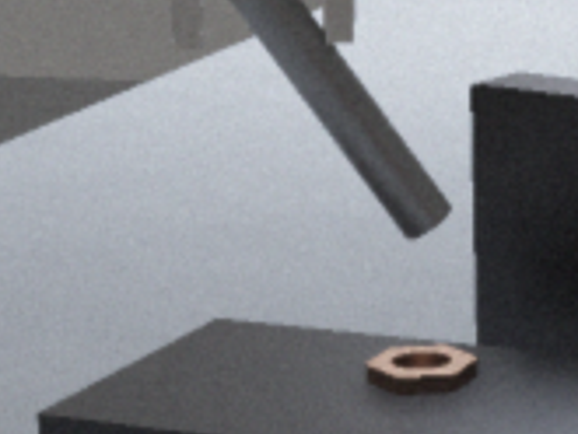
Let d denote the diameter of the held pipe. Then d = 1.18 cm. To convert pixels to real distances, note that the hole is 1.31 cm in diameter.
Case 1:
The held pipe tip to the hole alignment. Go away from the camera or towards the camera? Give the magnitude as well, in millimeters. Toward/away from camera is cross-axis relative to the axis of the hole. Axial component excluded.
Hard to tell from this view: somewhere between 7.0 mm towards and 4.0 mm away. I'd look again from closer, or from another side.

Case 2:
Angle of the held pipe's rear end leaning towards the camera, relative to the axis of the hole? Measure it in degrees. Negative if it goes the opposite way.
8

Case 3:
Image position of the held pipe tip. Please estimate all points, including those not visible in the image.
(428, 221)

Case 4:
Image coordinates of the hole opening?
(421, 360)

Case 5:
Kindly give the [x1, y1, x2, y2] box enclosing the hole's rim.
[390, 351, 452, 369]

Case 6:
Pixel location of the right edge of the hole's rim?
(452, 359)

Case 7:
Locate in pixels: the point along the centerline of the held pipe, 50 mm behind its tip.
(287, 29)

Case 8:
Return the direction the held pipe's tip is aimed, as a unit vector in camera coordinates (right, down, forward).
[0.55, 0.74, 0.39]

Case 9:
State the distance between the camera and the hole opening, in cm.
48.6 cm

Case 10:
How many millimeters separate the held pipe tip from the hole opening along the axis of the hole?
29.3 mm

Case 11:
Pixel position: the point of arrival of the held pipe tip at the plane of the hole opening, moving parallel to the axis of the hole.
(432, 355)
